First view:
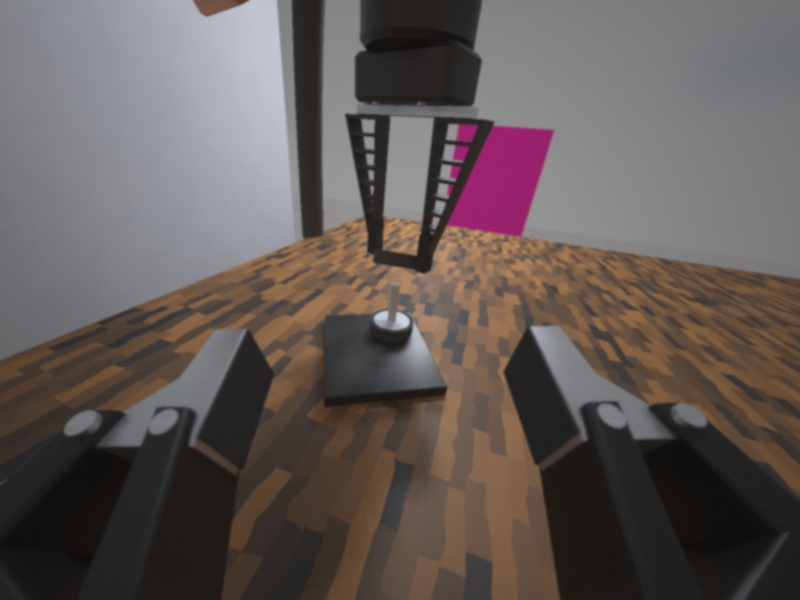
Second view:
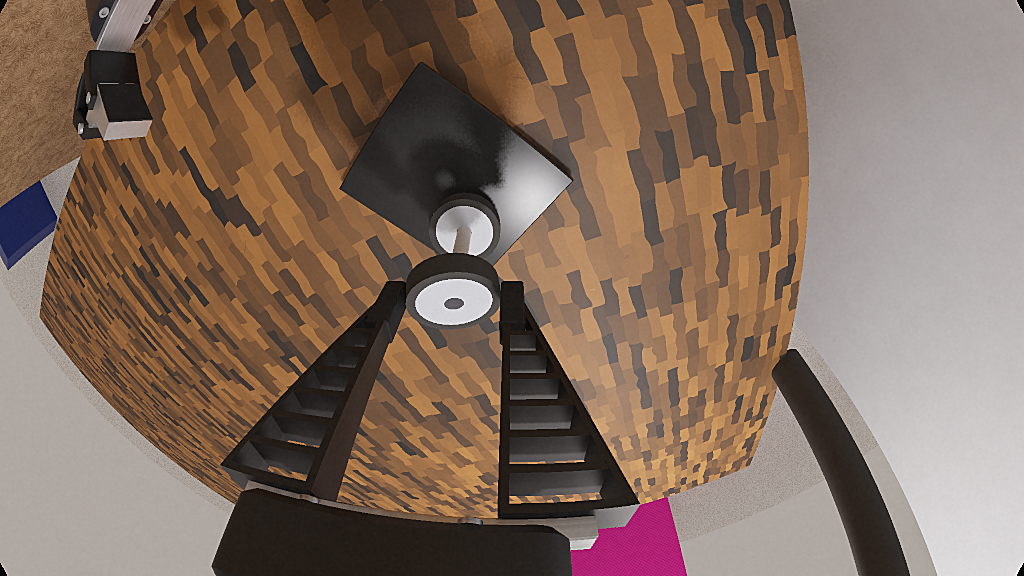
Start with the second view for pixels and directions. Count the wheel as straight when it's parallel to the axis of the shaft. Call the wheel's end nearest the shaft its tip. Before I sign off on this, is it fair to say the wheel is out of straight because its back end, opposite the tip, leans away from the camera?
Yes
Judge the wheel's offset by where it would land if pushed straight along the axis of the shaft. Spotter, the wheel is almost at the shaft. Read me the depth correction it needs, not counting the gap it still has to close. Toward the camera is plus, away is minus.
-1.4 mm
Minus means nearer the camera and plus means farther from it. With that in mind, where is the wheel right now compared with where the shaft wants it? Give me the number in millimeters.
-1.4 mm
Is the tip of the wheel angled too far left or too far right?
Too far left
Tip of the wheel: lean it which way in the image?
Right
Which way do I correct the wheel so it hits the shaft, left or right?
right
